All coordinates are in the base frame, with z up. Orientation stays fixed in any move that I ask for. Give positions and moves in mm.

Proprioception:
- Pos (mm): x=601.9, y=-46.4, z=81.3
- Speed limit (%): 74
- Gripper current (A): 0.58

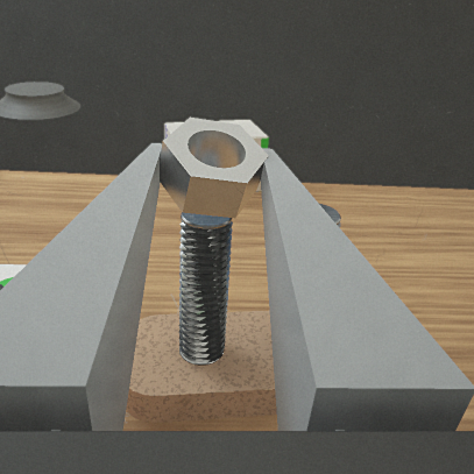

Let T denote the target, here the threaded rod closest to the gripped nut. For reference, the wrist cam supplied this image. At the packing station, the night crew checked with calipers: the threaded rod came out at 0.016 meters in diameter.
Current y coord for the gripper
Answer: -46.4 mm
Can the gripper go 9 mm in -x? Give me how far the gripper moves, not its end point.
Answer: x=-9.0, y=0.0, z=0.0
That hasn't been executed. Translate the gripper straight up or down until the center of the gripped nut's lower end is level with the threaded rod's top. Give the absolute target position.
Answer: x=601.9, y=-46.4, z=71.7
